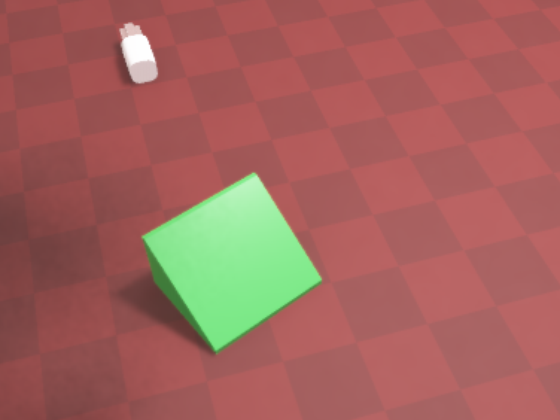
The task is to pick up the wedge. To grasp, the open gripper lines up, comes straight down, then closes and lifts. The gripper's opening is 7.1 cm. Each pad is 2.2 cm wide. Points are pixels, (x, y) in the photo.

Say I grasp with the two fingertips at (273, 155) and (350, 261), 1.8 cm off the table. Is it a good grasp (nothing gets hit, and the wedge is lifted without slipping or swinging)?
No.
